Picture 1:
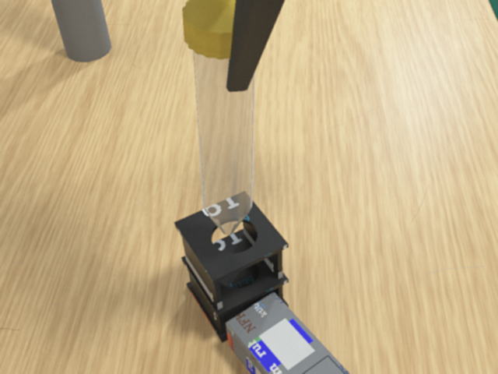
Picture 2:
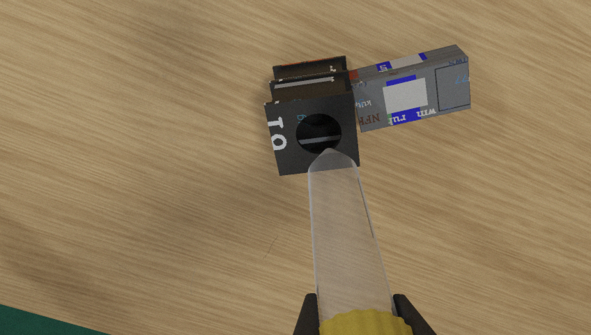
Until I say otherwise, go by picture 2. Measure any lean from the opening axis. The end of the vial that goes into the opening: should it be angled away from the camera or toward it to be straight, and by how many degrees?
Toward the camera, 2.5°

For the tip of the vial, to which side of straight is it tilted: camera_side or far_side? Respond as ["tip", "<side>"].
["tip", "far_side"]

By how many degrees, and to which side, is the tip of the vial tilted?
2.7° to the left

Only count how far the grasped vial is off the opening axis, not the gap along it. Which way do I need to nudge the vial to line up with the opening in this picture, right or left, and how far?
Left, 5 mm

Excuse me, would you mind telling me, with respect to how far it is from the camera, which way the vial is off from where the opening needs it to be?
Too far from the camera

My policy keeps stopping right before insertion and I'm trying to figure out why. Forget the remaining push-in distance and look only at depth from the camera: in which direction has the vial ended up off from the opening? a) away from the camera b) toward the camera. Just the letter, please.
a

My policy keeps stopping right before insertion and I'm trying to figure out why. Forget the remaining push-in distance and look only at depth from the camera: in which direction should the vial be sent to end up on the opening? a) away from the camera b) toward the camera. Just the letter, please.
b
